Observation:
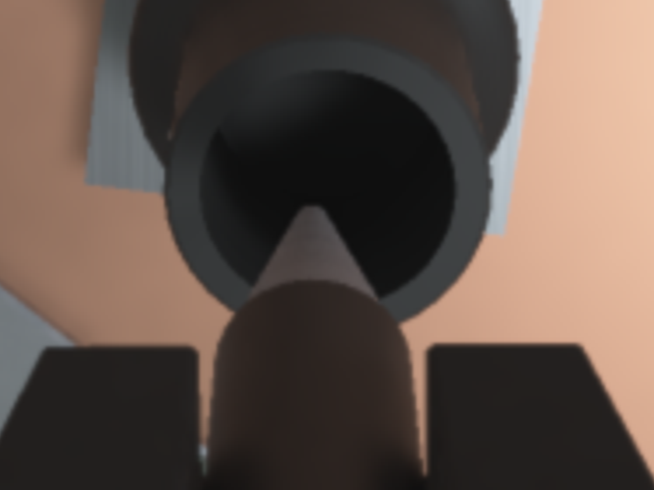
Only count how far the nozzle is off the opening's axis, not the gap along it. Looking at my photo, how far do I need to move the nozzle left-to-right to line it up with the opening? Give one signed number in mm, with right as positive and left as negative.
+1.2 mm

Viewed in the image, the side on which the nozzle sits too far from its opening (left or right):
Left

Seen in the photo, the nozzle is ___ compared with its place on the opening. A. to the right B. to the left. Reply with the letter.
B
